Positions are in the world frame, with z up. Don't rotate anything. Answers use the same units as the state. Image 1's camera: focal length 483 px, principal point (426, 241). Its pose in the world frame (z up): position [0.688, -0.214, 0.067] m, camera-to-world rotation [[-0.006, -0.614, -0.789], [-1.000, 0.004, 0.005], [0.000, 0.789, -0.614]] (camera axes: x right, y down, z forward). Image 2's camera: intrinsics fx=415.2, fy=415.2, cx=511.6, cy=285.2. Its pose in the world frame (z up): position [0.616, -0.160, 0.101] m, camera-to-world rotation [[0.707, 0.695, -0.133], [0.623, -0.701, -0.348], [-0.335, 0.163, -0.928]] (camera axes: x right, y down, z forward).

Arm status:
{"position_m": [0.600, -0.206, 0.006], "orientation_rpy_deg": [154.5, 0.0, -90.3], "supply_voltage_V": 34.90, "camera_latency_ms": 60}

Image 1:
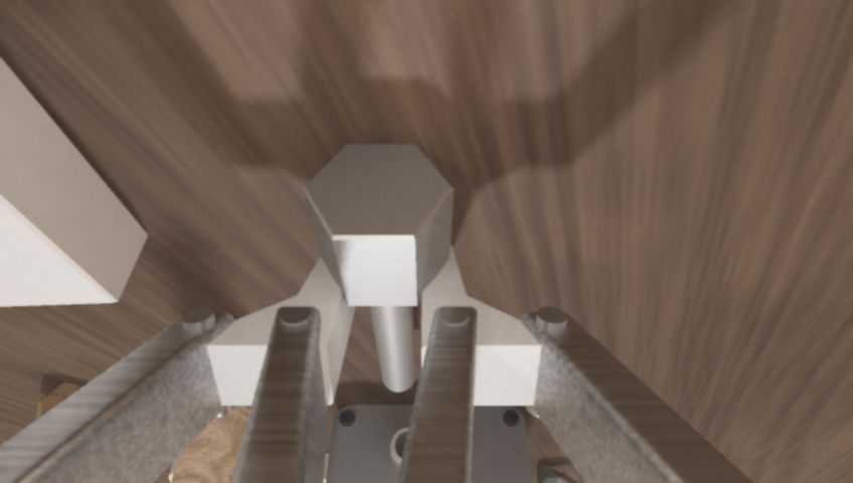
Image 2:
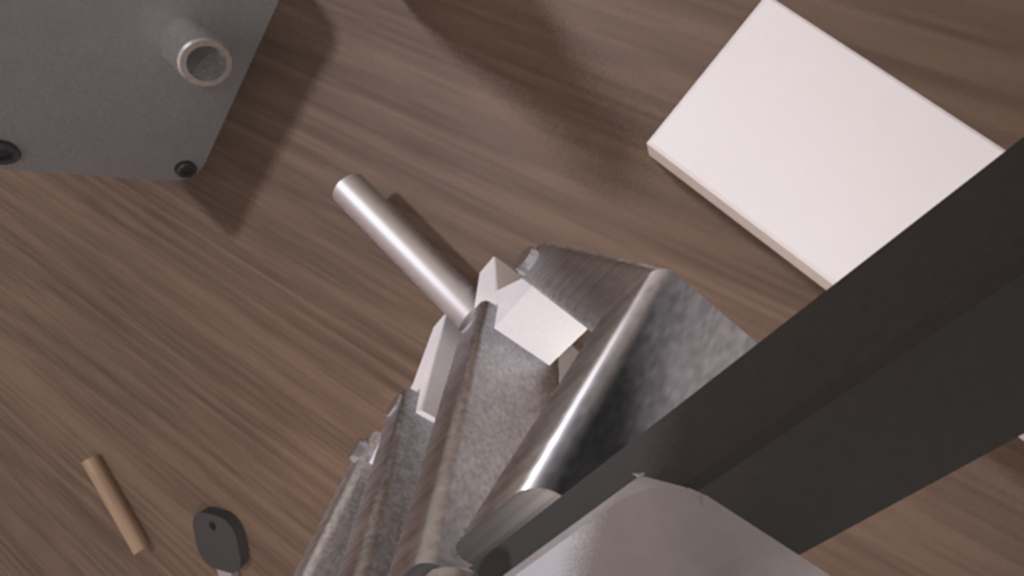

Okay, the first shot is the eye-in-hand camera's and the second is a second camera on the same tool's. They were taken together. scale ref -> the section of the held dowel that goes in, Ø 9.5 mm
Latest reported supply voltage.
34.90 V
